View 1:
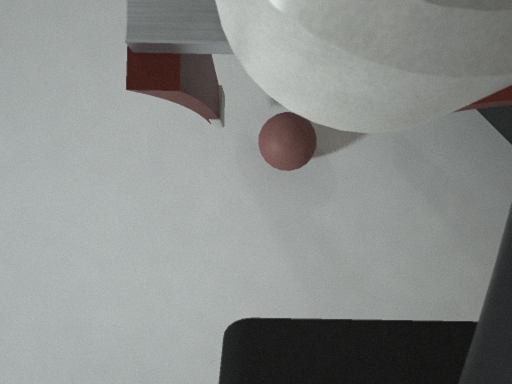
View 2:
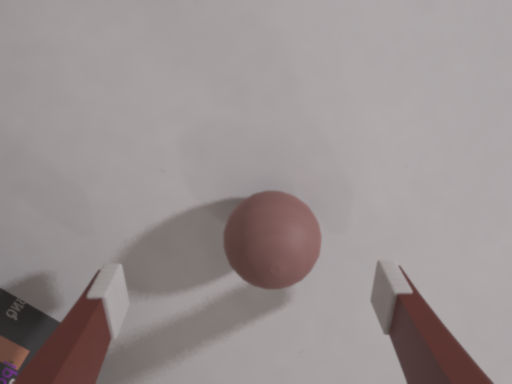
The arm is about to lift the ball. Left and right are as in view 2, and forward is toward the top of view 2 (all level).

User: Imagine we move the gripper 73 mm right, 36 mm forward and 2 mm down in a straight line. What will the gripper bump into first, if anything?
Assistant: The ball
